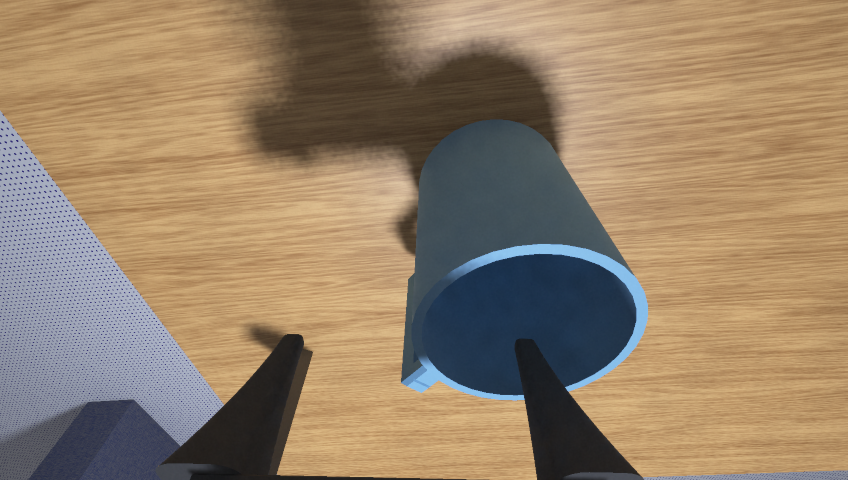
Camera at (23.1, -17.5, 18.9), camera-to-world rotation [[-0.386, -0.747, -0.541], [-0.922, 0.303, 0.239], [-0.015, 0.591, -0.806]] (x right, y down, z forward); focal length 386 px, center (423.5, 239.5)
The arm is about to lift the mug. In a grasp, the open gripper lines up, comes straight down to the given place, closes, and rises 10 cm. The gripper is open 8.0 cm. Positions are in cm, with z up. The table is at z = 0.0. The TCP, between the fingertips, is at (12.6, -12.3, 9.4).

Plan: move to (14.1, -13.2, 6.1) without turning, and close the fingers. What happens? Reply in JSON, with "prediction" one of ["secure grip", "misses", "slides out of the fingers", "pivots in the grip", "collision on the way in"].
{"prediction": "secure grip"}

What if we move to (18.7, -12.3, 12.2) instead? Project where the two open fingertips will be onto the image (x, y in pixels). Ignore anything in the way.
(126, 274) and (467, 281)

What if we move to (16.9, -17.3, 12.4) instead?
(352, 273) and (709, 280)

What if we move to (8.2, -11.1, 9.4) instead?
(336, 405) and (514, 409)

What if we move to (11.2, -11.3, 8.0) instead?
(310, 337) and (494, 341)

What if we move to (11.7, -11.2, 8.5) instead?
(299, 340) and (491, 344)

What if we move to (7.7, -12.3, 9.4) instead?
(364, 406) and (543, 410)

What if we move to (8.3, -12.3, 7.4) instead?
(365, 359) and (531, 363)

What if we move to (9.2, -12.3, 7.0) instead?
(356, 342) and (524, 345)
